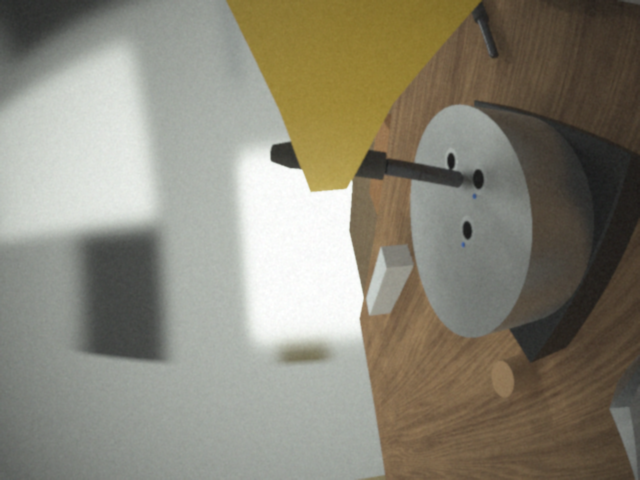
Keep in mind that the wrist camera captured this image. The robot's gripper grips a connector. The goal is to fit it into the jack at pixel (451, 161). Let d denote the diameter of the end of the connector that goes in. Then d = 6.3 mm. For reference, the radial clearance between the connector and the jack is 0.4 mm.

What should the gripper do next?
Tilt the connector's back end 10.2 degrees toward the bottom of the picture and 9.2 degrees to the near side, pivoting on its tip. Move the connector 7.3 mm toward the top of the picture and 8.4 mm to the far side. Then push it straight in.
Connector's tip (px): [461, 180]
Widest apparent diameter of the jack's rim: 18 px
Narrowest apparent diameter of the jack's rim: 9 px
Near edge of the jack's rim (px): [455, 161]
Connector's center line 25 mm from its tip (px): [397, 168]
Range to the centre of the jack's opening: 11.8 cm
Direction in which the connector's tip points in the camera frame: [0.99, 0.14, -0.07]
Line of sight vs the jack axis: 60.0 degrees
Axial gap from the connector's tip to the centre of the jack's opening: 0.7 mm
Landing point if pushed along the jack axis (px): [462, 180]
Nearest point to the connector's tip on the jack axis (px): [449, 161]
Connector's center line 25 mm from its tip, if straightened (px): [399, 181]
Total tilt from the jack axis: 13.7 degrees
